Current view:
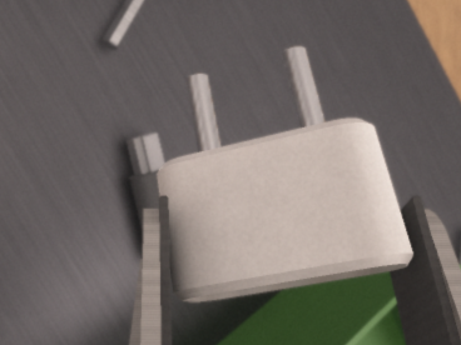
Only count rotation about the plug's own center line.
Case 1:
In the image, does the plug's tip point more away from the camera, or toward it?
Away
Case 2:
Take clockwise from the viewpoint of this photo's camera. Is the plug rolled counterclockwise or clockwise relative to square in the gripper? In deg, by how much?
Counterclockwise, 22 degrees
